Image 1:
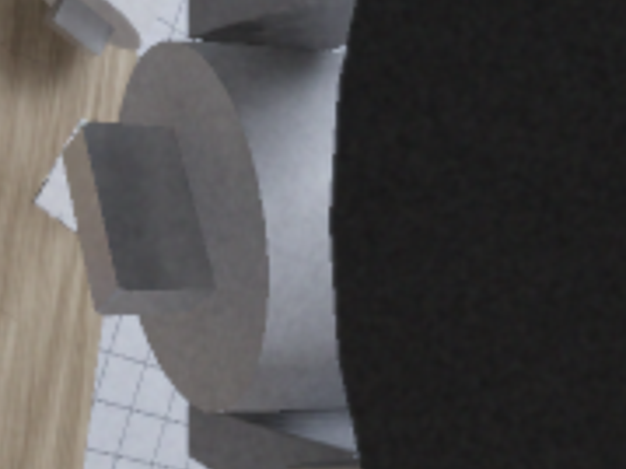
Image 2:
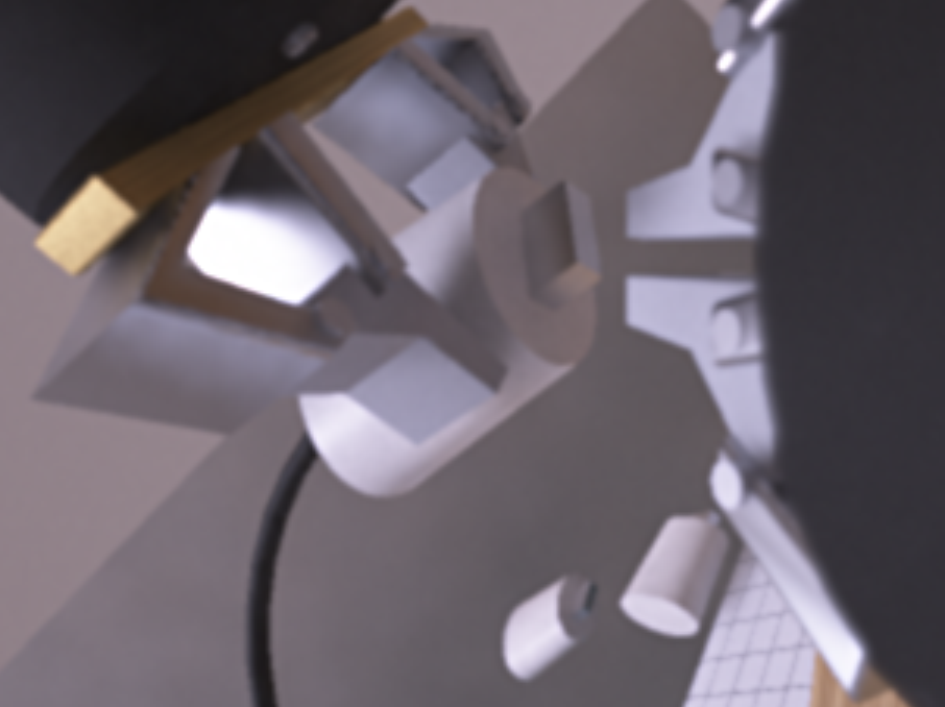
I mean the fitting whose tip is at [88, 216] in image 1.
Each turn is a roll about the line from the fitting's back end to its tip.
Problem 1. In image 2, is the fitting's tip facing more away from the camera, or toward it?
toward
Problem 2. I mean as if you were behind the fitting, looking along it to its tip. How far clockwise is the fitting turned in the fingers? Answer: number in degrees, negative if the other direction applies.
27.7
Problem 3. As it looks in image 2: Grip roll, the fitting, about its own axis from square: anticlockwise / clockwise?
anticlockwise
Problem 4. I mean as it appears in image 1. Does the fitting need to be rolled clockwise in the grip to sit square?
yes
